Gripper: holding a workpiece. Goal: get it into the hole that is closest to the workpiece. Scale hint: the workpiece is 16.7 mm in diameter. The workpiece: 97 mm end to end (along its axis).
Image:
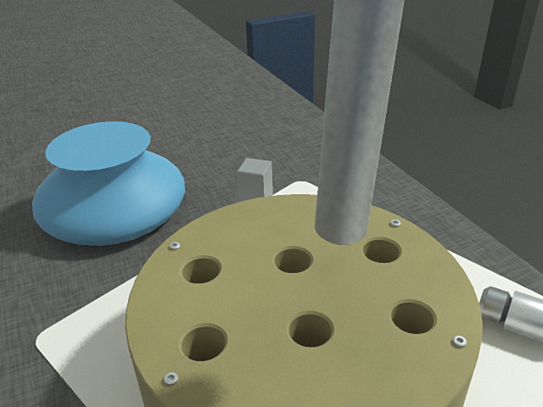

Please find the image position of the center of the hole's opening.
(310, 328)
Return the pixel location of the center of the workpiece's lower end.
(340, 231)
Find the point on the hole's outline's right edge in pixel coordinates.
(331, 329)
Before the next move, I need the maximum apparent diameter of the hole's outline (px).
43 px
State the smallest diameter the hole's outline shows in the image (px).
33 px
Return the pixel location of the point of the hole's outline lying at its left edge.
(288, 327)
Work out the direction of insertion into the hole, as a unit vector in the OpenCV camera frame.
[0.02, 0.82, 0.57]
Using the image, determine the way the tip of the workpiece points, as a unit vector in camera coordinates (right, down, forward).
[-0.03, 0.81, 0.58]
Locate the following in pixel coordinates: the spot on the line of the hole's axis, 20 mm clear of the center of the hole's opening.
(311, 291)
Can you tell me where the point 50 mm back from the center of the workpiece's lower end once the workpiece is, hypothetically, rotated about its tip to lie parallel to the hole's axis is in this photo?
(349, 82)
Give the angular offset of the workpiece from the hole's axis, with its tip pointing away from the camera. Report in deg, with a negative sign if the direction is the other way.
0
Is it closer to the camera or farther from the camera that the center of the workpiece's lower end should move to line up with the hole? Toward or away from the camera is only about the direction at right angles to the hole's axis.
Farther
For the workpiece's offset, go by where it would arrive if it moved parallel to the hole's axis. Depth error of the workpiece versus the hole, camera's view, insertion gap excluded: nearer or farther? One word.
nearer
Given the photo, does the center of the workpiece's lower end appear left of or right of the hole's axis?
Right
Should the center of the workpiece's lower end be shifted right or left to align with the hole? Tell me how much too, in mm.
Left, 9 mm
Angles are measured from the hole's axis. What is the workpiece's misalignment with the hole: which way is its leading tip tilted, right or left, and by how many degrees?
Left, 3 degrees
